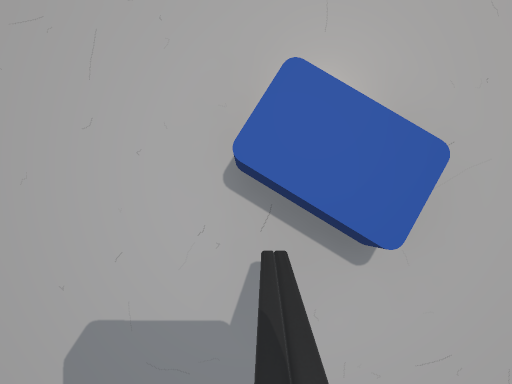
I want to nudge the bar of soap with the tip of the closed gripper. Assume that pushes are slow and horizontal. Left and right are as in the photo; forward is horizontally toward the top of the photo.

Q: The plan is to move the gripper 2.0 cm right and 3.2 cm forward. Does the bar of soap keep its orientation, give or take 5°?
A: Yes.

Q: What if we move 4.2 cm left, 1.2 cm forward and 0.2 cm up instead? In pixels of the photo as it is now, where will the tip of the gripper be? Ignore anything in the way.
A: (171, 228)

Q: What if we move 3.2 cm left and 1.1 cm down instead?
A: (201, 253)
